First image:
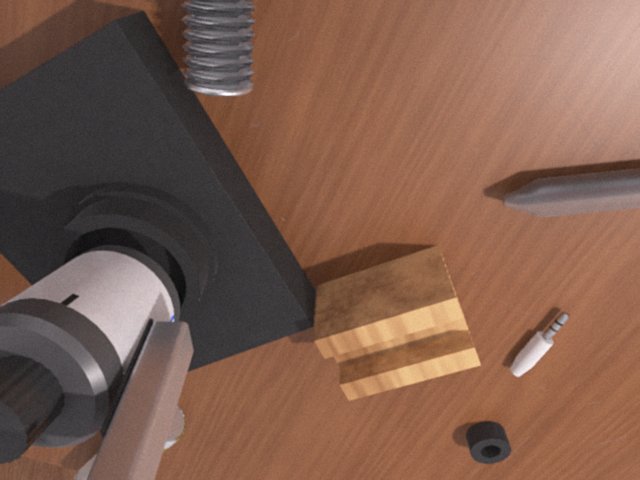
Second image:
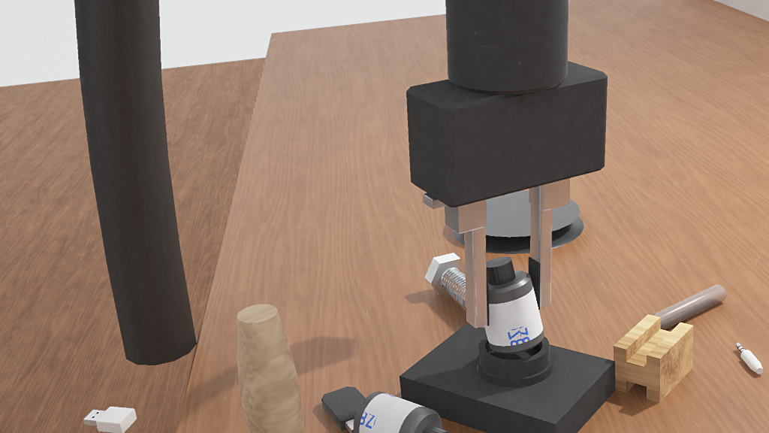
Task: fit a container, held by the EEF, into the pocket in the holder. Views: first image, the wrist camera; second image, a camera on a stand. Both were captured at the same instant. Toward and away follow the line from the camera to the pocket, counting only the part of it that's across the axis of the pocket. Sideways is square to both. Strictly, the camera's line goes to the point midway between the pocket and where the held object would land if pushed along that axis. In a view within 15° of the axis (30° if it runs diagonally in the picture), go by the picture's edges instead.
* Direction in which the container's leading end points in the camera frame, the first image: [0.12, -0.35, 0.93]
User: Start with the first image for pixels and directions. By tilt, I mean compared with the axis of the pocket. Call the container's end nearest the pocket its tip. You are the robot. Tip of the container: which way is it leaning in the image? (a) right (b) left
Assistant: a
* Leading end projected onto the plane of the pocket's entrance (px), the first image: (130, 290)
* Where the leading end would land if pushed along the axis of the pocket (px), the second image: (517, 347)
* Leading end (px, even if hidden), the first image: (126, 297)
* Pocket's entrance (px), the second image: (513, 345)
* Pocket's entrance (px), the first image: (125, 280)
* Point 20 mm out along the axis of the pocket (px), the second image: (512, 317)
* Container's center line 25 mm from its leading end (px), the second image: (508, 307)
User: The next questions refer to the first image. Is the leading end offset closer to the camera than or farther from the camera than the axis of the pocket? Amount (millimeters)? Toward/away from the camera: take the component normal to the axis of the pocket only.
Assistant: 3.0 mm farther
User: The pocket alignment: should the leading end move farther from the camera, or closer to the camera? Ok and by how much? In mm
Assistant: 3.0 mm closer
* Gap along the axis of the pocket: 3.4 mm
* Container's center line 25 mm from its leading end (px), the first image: (77, 342)
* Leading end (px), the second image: (517, 342)
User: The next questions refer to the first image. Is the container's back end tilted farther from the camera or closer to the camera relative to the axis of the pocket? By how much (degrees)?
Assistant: 5° closer
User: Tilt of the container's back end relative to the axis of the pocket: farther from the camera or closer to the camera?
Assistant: Closer
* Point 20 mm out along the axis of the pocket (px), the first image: (98, 323)
